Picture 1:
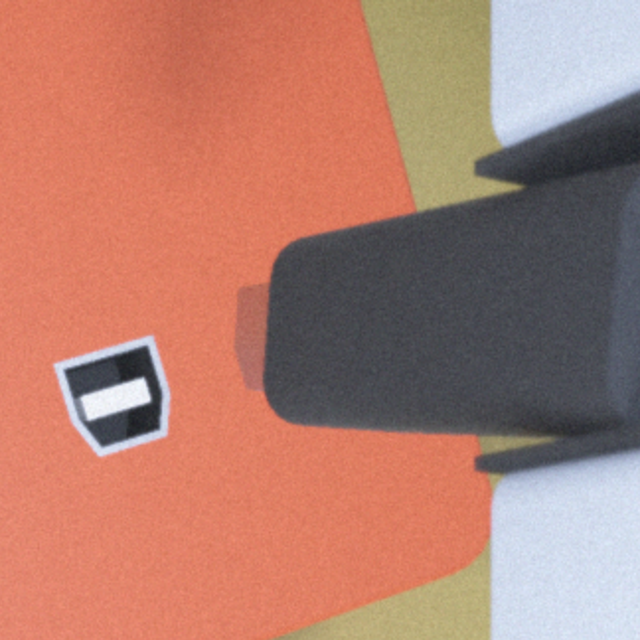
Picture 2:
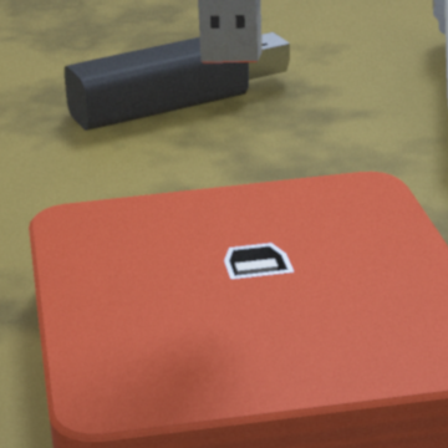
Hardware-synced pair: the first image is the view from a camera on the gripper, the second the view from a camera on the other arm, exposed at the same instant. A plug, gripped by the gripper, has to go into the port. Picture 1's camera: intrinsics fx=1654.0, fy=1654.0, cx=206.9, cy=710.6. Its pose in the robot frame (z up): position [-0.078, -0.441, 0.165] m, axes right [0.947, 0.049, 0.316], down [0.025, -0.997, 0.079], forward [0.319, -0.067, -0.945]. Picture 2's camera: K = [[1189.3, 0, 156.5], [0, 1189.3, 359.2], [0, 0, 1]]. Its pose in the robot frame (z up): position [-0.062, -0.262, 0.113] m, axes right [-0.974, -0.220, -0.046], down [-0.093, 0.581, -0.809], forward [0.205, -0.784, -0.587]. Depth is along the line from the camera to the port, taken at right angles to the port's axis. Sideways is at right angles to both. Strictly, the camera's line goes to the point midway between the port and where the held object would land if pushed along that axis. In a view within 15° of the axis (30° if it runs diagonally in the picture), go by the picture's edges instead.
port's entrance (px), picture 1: (118,398)
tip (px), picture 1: (283,343)
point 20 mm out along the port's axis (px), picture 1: (183,373)
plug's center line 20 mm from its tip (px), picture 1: (408,332)
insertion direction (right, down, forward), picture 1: [-0.32, -0.08, 0.95]
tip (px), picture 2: (233,55)
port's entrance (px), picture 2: (256,260)
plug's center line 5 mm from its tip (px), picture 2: (232,20)
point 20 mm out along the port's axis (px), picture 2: (256,145)
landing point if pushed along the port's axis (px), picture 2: (235,261)
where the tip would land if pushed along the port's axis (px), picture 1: (152,390)
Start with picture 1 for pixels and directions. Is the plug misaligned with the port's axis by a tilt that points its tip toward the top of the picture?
yes
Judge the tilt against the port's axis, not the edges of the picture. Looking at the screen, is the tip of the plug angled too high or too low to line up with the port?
Too high
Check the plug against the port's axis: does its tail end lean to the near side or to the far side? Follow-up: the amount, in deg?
0 deg
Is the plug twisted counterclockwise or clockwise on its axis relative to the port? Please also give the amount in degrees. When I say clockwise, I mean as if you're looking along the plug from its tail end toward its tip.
20 deg clockwise
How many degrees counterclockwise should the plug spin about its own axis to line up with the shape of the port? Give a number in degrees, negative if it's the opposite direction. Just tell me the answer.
20
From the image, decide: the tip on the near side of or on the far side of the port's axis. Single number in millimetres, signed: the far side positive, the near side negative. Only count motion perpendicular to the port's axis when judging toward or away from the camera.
3.3
